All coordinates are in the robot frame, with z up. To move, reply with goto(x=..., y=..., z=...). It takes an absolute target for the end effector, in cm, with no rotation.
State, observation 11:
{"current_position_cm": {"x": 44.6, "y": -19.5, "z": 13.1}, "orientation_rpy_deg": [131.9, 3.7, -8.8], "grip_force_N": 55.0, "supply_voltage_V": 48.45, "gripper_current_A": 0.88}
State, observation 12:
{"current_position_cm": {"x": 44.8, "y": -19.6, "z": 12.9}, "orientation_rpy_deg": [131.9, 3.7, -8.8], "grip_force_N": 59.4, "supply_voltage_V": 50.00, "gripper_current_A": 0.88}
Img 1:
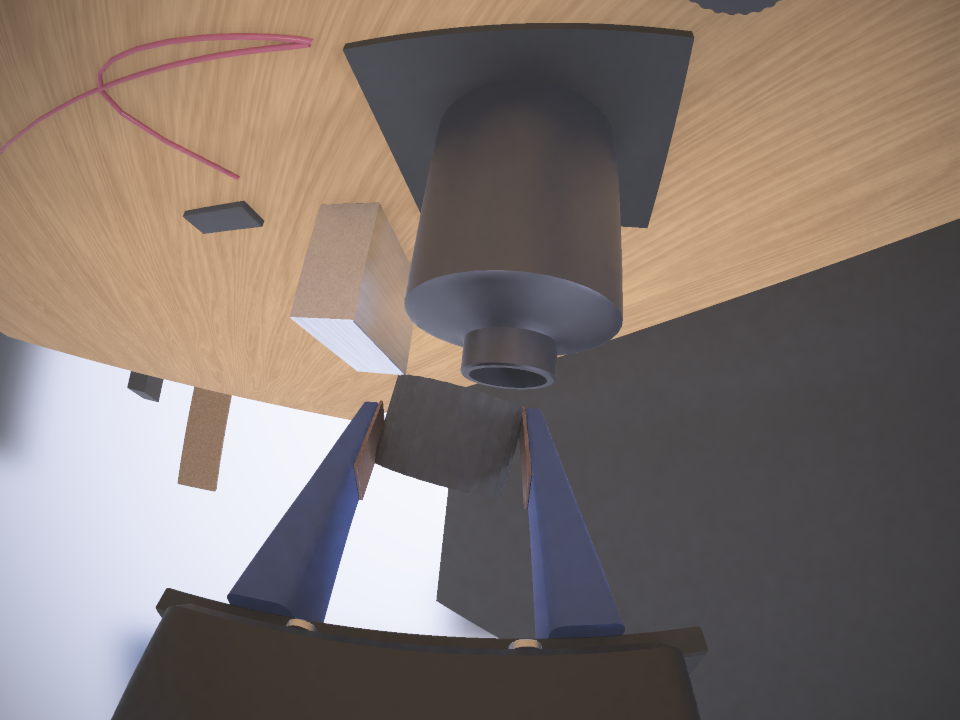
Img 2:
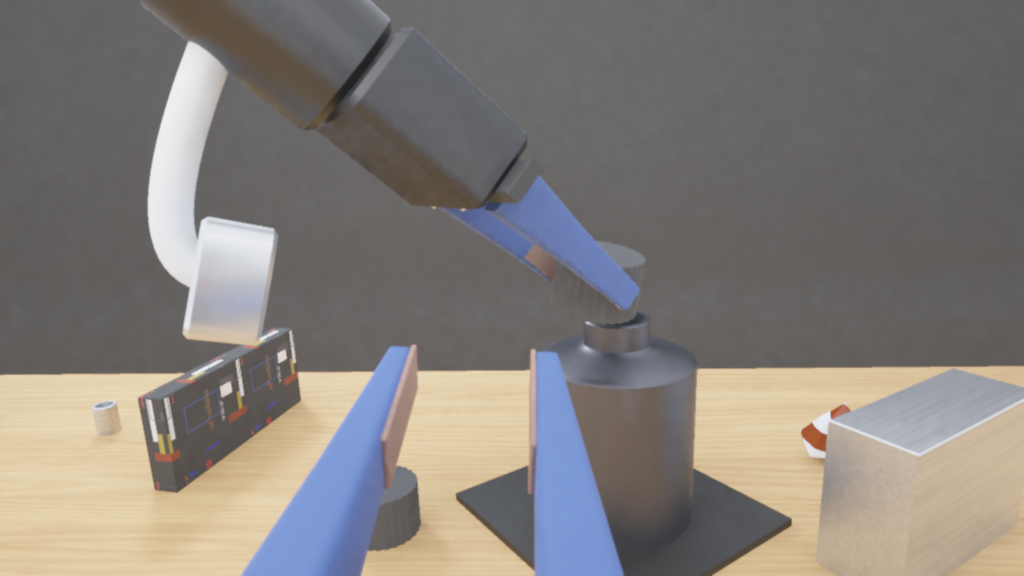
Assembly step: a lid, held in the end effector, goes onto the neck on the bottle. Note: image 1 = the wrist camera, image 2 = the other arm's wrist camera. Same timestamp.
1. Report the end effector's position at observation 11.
{"x": 44.6, "y": -19.5, "z": 13.1}
